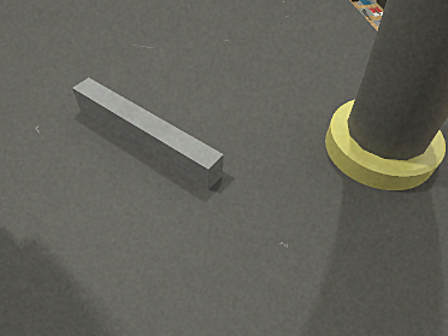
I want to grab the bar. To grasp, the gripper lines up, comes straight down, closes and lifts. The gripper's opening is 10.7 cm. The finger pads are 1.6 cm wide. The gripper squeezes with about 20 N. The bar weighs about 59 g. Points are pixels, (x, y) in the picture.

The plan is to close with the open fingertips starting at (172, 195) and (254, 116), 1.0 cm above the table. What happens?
It's held firmly, and lifts cleanly.
